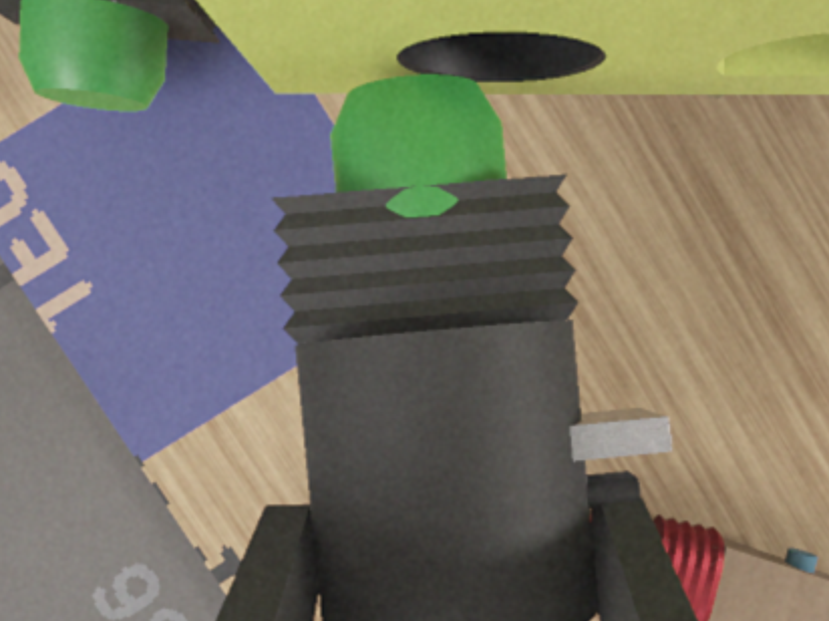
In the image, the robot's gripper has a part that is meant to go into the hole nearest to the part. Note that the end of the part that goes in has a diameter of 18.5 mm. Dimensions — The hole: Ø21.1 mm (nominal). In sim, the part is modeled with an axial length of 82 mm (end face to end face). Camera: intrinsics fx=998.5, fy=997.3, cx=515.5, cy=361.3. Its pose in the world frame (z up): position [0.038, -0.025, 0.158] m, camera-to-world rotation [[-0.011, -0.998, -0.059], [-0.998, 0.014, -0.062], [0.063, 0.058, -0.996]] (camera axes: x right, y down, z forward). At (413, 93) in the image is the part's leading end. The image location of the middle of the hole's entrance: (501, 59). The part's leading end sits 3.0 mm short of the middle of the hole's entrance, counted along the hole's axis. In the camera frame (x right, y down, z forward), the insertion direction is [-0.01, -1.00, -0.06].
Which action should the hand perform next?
Tilt the part's back end 4 deg left and 2 deg to the far side, pivoting on its tip. Shift the part 9 mm right and 3 mm to the near side. Then slide it straight in.
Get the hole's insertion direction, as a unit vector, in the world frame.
[1.00, 0.00, 0.00]
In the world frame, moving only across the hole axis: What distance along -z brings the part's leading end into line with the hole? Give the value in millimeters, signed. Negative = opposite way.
-3
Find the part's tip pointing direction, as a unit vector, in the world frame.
[1.00, 0.08, -0.04]
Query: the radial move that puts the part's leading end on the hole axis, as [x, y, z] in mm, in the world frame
[0.0, -9.4, 2.7]
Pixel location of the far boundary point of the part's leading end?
(416, 109)
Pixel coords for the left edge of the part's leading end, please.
(346, 98)
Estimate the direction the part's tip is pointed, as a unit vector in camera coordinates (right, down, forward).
[-0.09, -1.00, -0.02]
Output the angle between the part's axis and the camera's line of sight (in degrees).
76
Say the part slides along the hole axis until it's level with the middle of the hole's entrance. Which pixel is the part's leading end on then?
(412, 65)
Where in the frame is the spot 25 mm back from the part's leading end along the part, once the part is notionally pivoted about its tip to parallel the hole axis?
(417, 325)
